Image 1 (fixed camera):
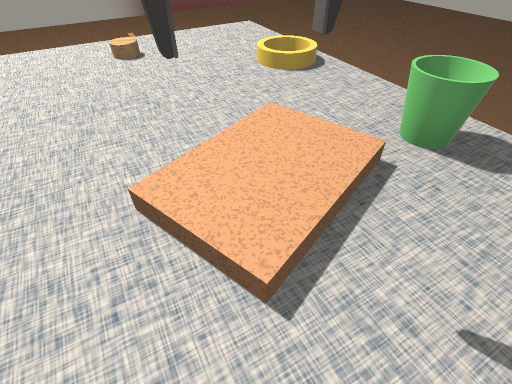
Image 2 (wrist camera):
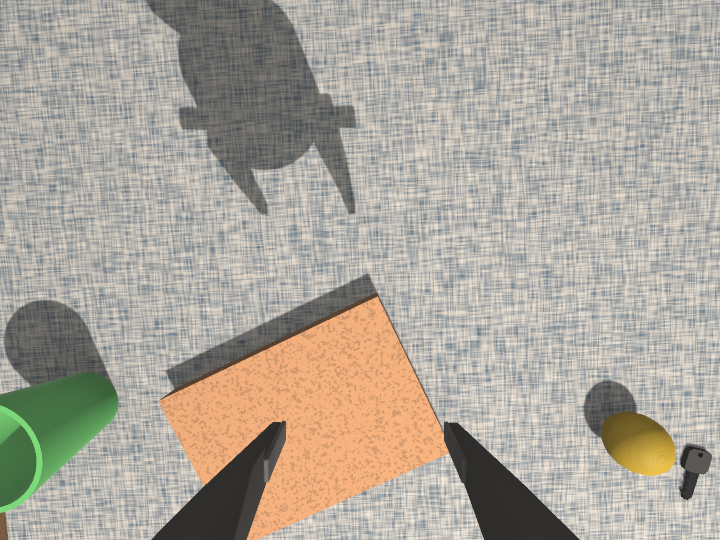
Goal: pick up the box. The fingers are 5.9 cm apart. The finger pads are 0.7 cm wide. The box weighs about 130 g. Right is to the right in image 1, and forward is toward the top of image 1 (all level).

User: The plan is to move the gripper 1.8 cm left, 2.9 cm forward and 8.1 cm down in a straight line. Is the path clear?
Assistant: Yes
